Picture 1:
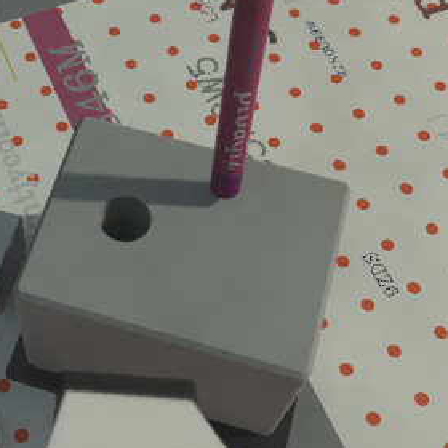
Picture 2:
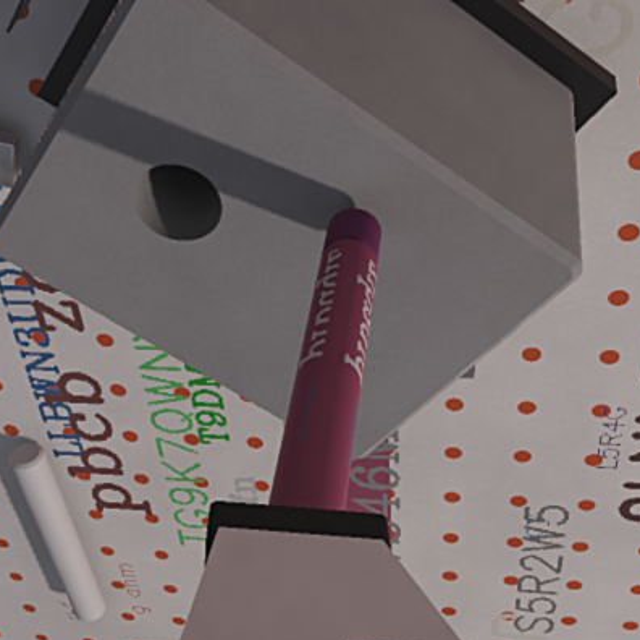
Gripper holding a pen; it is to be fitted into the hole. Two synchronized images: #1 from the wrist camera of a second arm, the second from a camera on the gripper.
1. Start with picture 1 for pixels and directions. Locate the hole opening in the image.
(125, 218)
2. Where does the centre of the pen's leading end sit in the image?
(224, 189)
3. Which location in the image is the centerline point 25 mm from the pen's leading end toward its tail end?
(234, 128)
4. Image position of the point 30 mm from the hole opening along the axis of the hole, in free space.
(128, 160)
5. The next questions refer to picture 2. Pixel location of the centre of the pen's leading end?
(354, 229)
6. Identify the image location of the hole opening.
(177, 203)
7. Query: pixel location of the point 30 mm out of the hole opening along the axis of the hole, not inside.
(132, 323)
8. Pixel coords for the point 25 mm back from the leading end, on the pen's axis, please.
(340, 314)
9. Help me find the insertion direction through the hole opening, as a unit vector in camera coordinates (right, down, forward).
[0.17, -0.70, 0.69]
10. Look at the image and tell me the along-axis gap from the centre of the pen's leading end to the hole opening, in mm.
2.7
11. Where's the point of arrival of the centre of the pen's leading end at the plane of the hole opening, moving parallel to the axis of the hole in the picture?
(356, 219)
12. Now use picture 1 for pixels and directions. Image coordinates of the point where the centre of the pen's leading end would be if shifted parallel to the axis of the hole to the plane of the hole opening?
(223, 194)
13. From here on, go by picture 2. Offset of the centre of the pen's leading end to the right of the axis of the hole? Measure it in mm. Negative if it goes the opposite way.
+28.5
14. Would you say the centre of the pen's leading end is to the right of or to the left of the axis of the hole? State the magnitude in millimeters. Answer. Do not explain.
28.5 mm right
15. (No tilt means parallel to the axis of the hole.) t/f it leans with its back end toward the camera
true
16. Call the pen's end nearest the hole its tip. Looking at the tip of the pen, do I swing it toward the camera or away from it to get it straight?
Toward
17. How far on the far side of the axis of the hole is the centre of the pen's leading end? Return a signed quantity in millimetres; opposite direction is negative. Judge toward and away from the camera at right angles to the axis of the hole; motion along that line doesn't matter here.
-6.6
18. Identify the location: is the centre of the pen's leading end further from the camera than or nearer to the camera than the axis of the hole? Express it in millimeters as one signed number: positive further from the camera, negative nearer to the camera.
-6.6
